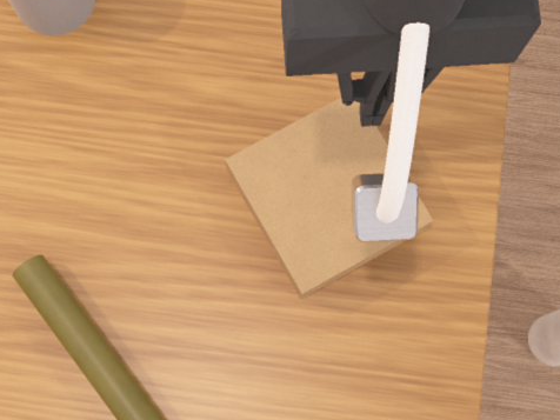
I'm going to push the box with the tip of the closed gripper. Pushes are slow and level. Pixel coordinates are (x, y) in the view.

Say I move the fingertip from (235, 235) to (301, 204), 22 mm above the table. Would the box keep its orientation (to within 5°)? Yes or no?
Yes
